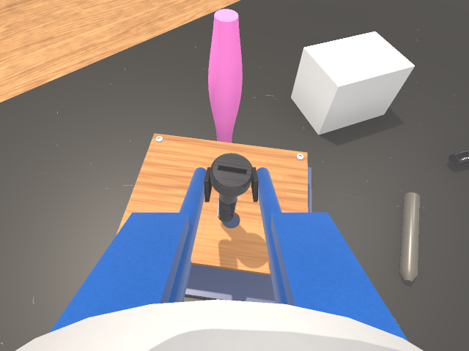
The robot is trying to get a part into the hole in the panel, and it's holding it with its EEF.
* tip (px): (225, 214)
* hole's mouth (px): (230, 219)
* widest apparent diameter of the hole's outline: 18 px
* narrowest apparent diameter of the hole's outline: 17 px
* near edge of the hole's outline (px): (230, 228)
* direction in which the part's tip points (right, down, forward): [-0.08, 0.48, 0.87]
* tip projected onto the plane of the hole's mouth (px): (225, 220)
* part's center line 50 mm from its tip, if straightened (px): (226, 166)

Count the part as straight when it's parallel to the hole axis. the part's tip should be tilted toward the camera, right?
yes

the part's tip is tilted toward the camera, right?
no

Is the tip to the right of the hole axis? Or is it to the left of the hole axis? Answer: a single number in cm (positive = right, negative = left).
-0.35

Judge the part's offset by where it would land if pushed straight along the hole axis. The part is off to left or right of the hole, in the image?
Left

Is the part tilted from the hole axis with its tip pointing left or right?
left

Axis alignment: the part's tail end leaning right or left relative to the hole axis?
right
